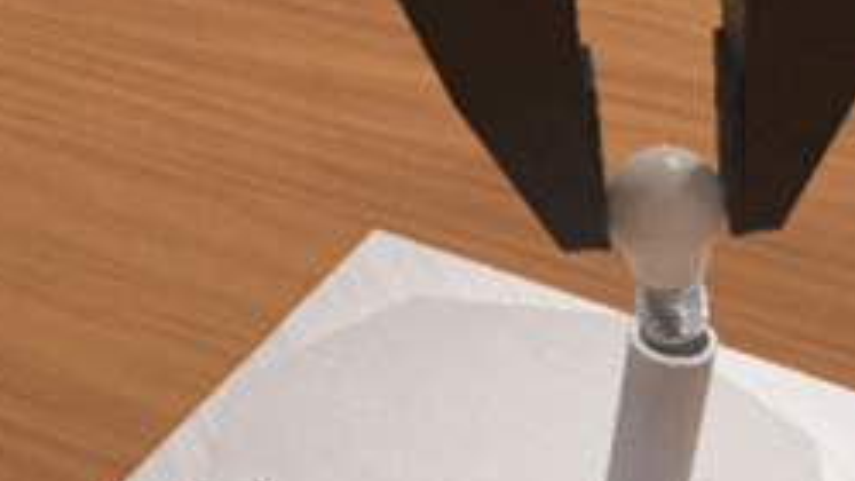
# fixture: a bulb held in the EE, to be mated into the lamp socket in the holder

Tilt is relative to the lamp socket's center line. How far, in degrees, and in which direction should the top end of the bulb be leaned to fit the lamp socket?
10° to the right

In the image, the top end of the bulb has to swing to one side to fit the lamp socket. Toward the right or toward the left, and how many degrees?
Toward the right, 10°

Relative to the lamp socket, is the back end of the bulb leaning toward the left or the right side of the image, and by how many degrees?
Toward the left side, 10 degrees

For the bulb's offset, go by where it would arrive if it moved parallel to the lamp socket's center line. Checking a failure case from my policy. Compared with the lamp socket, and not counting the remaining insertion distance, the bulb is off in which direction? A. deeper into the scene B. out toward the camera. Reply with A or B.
B

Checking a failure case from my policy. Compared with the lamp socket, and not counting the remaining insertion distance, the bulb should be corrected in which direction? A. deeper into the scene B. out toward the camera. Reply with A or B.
A
